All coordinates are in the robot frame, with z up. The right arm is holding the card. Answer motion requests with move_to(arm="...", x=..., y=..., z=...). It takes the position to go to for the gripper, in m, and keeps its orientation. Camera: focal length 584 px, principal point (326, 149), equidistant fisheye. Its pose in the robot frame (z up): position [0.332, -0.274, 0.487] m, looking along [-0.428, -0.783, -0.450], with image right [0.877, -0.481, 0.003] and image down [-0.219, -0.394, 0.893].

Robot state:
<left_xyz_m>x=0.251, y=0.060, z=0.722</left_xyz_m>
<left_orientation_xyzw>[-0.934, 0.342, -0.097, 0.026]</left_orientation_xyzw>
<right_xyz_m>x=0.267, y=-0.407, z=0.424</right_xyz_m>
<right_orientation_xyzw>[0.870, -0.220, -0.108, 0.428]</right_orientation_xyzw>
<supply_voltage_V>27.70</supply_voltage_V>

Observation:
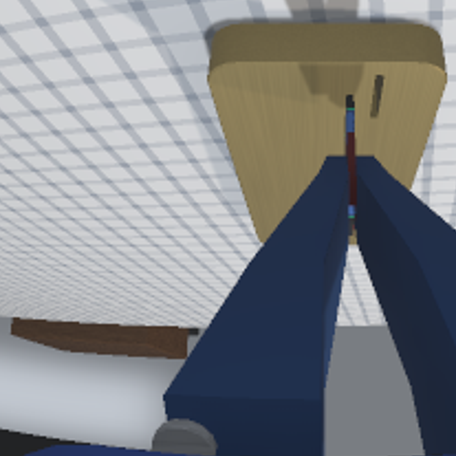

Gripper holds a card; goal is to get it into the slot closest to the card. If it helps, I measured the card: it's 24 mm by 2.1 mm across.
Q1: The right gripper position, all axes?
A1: x=0.267, y=-0.407, z=0.424
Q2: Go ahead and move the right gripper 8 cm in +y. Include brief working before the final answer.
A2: Now at x=0.267, y=-0.407, z=0.424
Move by x=0.000, y=0.080, z=0.000
x: 0.267 + 0.000 = 0.267
y: -0.407 + 0.080 = -0.327
z: 0.424 + 0.000 = 0.424
Final answer: move_to(arm="right", x=0.267, y=-0.327, z=0.424)
